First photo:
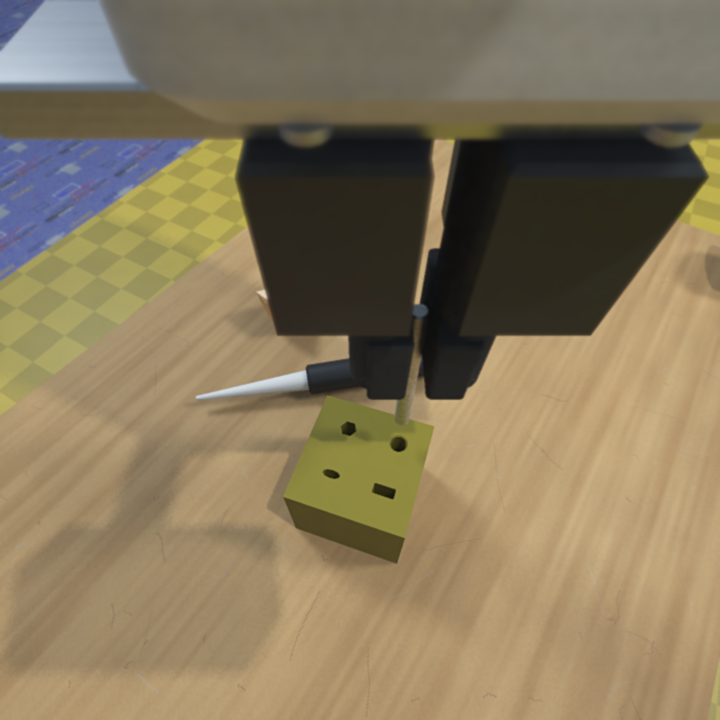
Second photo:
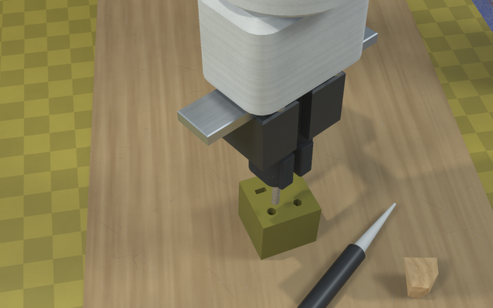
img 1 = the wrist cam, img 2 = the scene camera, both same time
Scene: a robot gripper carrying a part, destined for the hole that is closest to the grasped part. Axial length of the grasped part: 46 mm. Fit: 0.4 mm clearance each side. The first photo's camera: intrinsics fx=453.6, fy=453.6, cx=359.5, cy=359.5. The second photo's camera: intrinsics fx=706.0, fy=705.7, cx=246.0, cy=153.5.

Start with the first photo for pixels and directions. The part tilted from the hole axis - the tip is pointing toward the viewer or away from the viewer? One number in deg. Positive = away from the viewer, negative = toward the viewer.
0
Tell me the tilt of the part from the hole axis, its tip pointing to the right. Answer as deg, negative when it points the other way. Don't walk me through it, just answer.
0
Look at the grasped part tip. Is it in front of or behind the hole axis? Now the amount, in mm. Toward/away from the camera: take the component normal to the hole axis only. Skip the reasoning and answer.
2.4 mm behind
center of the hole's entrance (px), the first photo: (398, 443)
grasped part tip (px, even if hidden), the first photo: (401, 419)
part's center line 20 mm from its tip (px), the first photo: (407, 381)
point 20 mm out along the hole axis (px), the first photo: (403, 411)
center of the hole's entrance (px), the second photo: (271, 211)
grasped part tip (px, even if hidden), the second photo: (275, 202)
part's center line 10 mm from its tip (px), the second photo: (276, 190)
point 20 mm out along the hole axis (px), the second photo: (273, 188)
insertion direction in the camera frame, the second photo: [-0.03, 0.65, 0.76]
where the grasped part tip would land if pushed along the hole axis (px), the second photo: (274, 214)
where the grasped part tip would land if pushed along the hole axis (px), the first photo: (399, 436)
